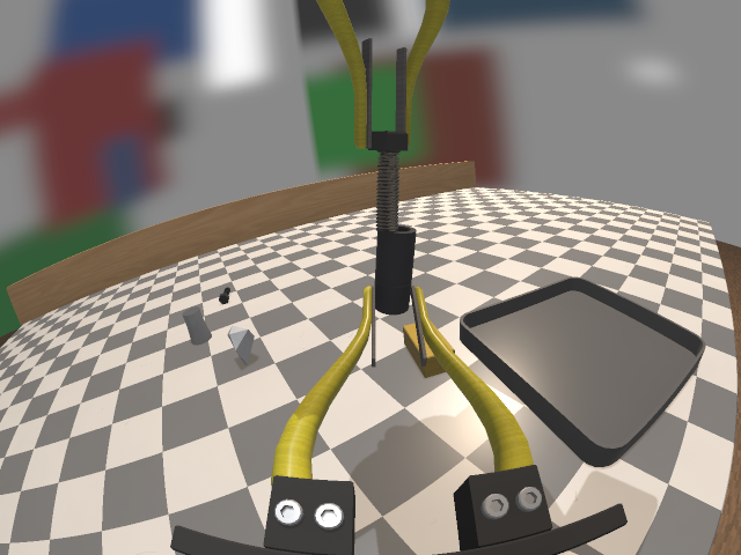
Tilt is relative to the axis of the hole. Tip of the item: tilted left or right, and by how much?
Right by 2°
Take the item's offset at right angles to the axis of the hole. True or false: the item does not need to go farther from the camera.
False
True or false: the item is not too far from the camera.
True
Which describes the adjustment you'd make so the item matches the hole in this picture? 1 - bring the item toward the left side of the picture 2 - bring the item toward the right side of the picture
2
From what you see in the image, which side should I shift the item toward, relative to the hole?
The right
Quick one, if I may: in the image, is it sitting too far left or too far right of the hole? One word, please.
left
